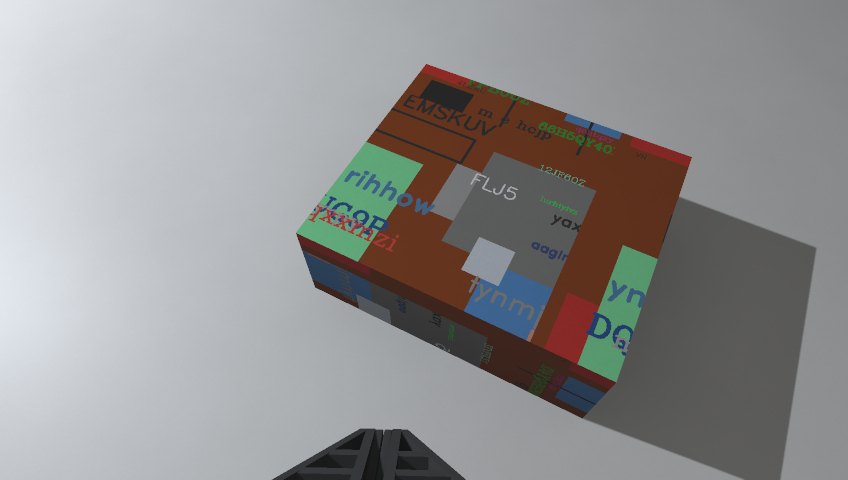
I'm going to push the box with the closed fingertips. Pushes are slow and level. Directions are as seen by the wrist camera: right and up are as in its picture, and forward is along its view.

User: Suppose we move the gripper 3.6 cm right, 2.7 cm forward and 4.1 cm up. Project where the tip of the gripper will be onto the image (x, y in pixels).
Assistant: (512, 273)

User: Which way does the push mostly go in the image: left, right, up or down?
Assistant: up

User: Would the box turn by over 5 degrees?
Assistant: Yes

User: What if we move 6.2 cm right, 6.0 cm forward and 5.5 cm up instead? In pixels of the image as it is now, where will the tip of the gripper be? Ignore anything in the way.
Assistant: (570, 228)

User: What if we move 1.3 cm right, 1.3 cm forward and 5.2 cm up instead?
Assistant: (434, 237)
